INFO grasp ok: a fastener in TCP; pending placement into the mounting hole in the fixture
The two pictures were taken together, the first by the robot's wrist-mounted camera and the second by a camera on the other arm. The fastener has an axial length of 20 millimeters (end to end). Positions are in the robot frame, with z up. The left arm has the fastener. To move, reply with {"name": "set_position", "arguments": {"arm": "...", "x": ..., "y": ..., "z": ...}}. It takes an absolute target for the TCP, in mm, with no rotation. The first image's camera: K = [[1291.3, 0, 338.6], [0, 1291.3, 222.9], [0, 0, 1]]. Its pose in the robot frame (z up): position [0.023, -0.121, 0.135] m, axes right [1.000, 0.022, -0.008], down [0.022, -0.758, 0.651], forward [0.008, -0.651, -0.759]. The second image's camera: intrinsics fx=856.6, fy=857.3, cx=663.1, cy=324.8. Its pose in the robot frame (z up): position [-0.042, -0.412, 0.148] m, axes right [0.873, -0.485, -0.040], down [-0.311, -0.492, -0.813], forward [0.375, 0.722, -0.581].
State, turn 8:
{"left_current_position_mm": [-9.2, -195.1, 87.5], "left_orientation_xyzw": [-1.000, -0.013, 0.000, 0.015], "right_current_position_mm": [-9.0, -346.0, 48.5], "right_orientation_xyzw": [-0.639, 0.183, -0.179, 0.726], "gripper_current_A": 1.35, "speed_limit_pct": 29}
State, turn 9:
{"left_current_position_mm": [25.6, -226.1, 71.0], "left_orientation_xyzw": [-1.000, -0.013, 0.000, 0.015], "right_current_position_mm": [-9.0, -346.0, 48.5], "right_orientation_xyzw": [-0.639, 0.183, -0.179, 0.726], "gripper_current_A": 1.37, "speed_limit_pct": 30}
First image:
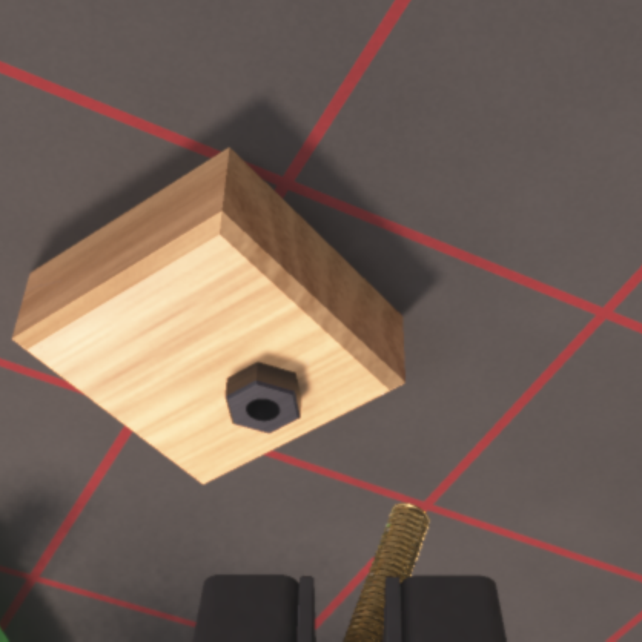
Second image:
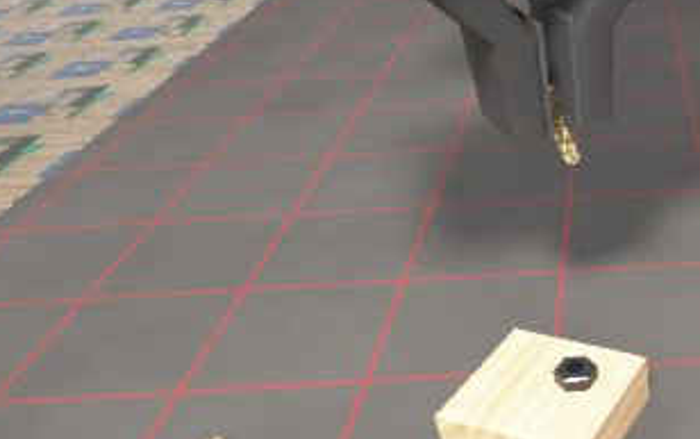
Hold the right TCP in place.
{"name": "set_position", "arguments": {"arm": "right", "x": -9.0, "y": -346.0, "z": 48.5}}

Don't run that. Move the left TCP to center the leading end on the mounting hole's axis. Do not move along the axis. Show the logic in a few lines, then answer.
Now at [25.6, -226.1, 71.0]
Move by [-17.1, -29.9, 0.0]
x: 25.6 - 17.1 = 8.5
y: -226.1 - 29.9 = -256.0
z: 71.0 + 0.0 = 71.0
=> {"name": "set_position", "arguments": {"arm": "left", "x": 8.5, "y": -256.0, "z": 71.0}}

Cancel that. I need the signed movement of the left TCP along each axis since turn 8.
[34.8, -31.0, -16.5]
